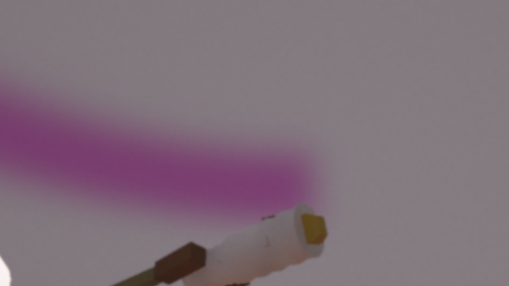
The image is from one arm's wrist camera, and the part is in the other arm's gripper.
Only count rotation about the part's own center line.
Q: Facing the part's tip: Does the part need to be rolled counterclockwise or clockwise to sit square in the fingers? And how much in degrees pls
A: clockwise, 20°
